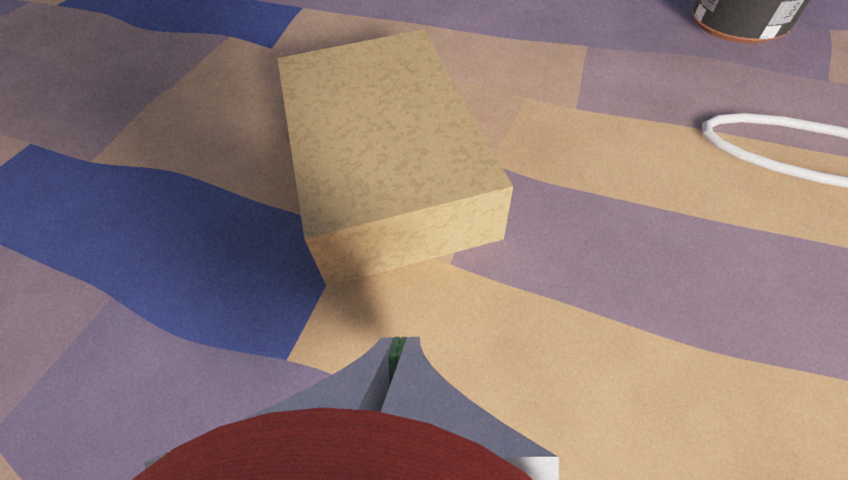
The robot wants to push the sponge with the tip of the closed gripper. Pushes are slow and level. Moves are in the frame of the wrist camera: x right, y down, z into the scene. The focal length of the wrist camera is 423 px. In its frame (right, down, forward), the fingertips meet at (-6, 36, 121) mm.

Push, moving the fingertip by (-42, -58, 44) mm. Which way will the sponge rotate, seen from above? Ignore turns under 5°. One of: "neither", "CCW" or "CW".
CW

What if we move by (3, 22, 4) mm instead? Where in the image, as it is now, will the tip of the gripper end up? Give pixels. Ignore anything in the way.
(412, 435)

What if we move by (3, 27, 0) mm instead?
(411, 459)

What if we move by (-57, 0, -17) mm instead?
(166, 384)

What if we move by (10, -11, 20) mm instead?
(436, 312)

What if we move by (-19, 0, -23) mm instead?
(312, 394)
